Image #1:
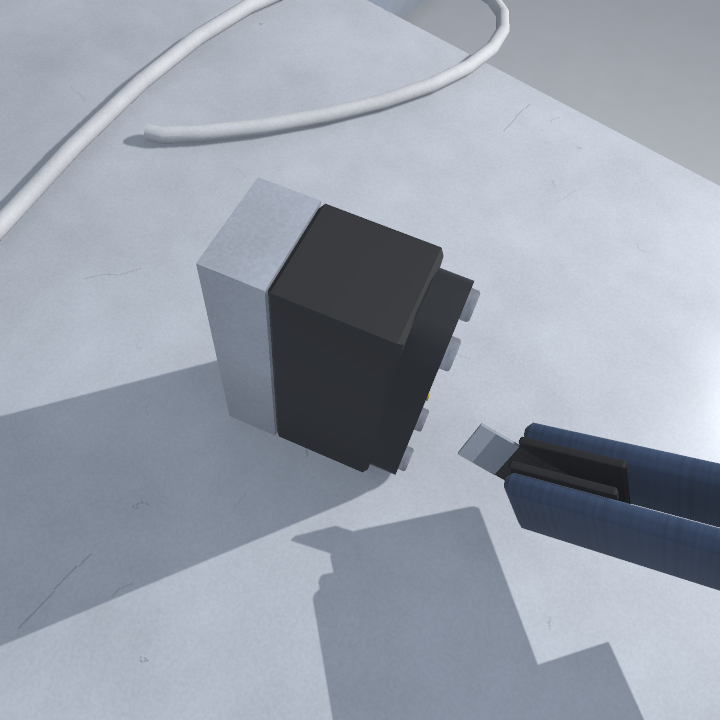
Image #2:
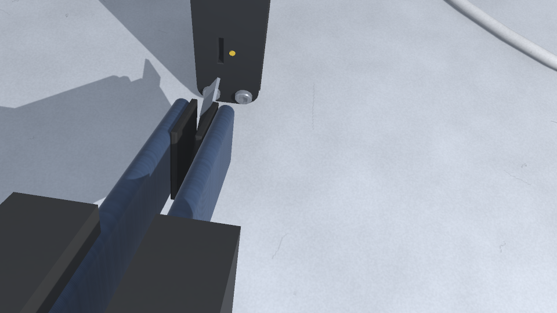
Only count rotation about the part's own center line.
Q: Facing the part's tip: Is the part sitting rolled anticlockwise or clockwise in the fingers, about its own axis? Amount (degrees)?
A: Anticlockwise, 27°
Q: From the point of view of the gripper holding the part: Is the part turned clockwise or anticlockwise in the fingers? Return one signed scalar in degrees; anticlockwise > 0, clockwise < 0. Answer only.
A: -27
